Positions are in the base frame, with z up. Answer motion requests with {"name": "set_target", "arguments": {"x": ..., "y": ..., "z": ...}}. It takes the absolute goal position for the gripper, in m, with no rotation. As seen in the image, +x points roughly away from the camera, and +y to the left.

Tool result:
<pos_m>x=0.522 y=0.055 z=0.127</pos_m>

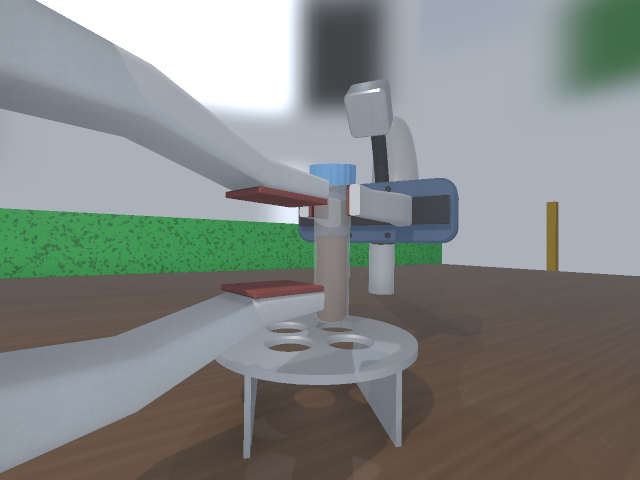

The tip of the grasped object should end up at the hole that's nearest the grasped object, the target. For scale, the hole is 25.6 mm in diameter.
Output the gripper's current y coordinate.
0.055
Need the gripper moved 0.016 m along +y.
{"name": "set_target", "arguments": {"x": 0.522, "y": 0.071, "z": 0.127}}
